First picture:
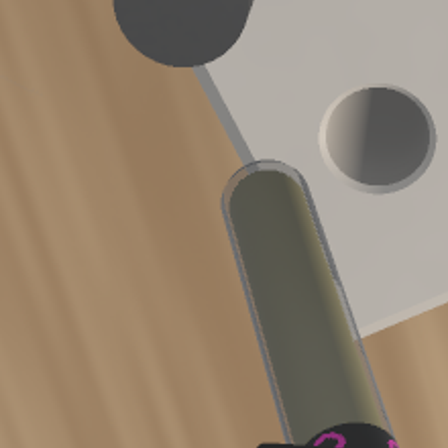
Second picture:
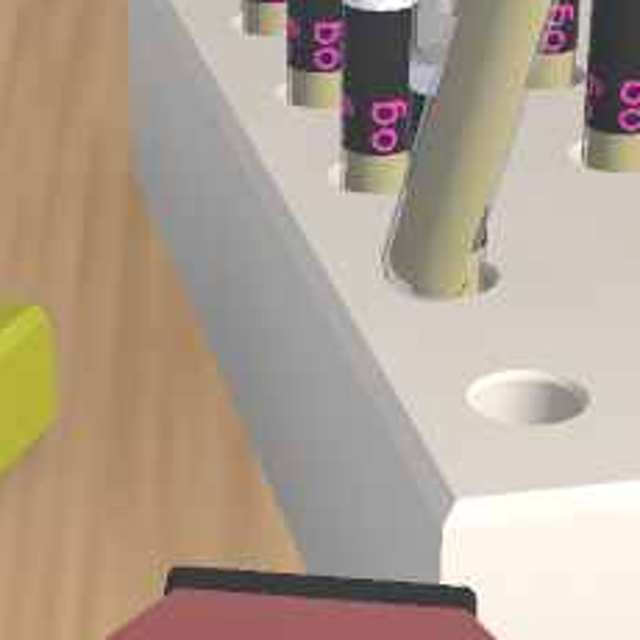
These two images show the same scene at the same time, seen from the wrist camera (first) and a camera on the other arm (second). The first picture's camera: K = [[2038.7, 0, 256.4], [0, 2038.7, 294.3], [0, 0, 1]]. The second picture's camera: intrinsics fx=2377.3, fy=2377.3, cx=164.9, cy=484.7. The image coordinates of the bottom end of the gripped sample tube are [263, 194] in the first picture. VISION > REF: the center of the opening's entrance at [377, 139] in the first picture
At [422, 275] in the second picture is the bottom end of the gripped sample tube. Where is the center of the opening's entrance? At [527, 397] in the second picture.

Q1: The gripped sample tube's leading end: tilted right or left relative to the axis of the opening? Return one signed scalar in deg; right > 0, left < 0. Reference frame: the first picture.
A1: -16
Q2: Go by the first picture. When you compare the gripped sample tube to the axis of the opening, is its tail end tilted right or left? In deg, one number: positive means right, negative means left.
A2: 16
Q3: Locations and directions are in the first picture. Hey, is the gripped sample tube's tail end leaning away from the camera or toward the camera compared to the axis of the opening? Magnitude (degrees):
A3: Away, 9 degrees
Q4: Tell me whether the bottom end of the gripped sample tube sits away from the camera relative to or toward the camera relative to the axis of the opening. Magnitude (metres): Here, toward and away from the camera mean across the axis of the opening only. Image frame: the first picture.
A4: Away, 0.003 m
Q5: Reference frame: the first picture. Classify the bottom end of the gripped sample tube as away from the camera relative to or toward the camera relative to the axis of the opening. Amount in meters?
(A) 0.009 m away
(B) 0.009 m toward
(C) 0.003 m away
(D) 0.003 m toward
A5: C
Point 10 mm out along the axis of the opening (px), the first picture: [372, 175]
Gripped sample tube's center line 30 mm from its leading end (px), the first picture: [326, 396]
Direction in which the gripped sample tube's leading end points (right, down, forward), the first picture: [-0.16, -0.57, 0.81]
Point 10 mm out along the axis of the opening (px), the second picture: [533, 297]
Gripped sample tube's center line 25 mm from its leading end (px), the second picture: [494, 42]
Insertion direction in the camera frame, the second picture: [0.02, 0.88, 0.48]
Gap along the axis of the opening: 0.012 m
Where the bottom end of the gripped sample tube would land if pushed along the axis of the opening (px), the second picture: [419, 392]
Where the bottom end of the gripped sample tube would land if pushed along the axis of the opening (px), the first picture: [274, 150]
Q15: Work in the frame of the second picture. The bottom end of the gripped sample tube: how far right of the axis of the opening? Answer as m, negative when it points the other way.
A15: -0.010
